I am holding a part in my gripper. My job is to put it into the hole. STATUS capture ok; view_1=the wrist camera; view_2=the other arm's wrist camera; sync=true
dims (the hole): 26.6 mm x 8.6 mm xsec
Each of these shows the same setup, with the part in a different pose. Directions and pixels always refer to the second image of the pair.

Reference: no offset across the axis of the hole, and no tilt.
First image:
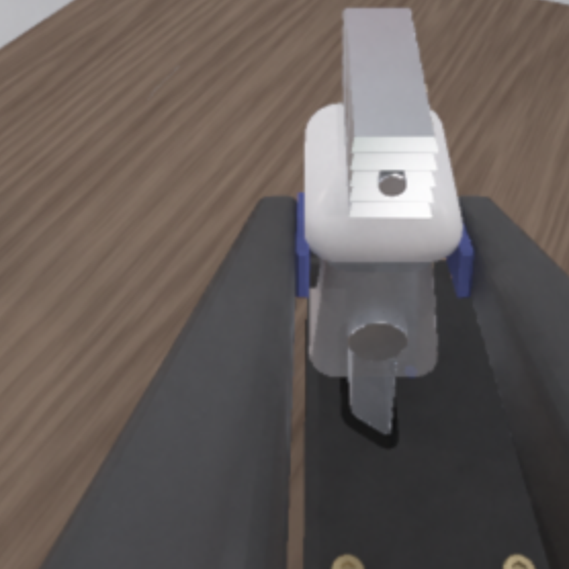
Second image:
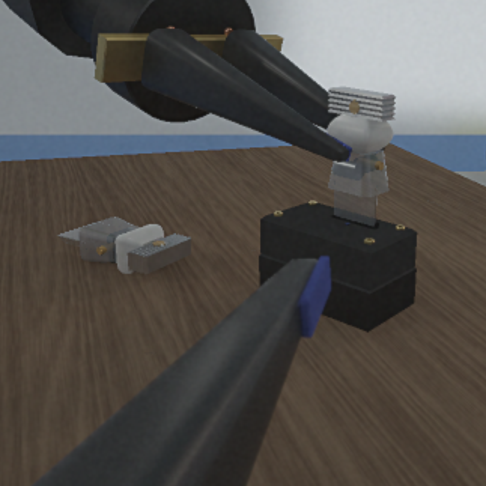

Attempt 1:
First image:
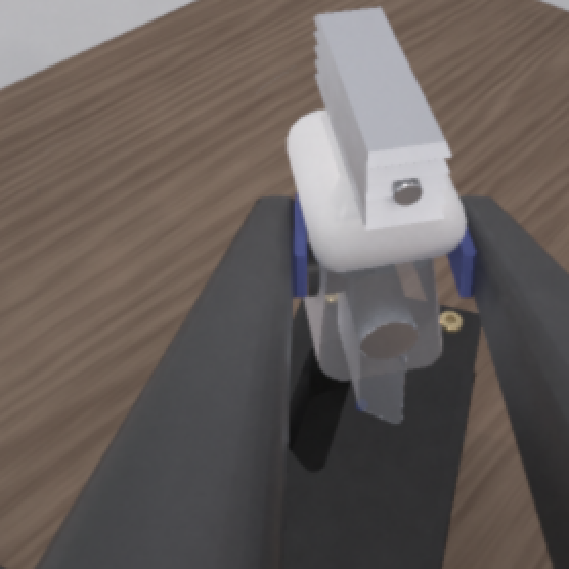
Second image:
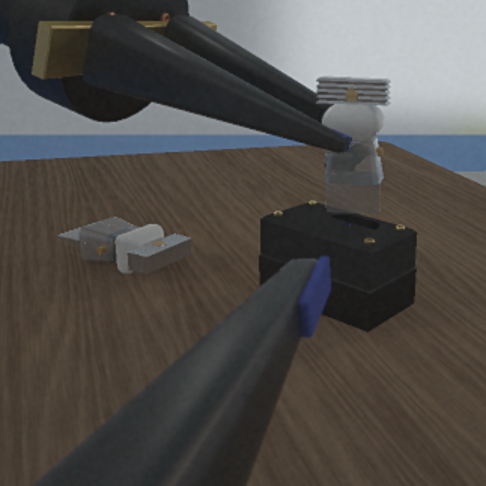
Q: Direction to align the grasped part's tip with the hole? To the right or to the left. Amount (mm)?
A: Right, 2 mm
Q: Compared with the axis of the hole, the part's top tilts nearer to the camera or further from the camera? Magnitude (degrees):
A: Further, 2°
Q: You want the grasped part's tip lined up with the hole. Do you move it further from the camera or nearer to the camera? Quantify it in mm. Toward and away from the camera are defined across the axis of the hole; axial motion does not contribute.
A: Further, 7 mm
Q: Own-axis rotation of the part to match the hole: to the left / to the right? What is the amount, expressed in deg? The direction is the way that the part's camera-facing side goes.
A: Left, 28°
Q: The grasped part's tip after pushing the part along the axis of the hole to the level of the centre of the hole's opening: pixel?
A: [353, 225]
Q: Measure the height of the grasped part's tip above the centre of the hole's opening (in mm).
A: 7 mm

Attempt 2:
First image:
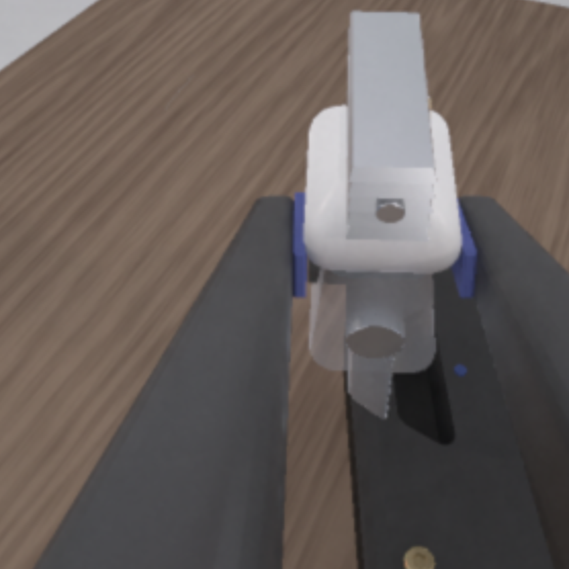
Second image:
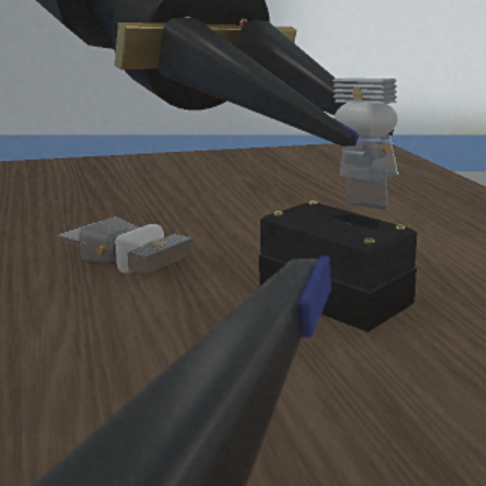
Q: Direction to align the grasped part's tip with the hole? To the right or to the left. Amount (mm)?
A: Left, 6 mm
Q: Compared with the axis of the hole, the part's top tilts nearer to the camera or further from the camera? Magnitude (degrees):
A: Further, 4°
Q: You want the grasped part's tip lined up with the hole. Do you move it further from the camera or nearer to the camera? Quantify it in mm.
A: Nearer, 7 mm
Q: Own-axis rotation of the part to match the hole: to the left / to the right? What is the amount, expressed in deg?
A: Right, 4°
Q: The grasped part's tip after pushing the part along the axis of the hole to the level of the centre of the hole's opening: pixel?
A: [370, 216]
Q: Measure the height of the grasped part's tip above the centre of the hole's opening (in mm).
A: 5 mm
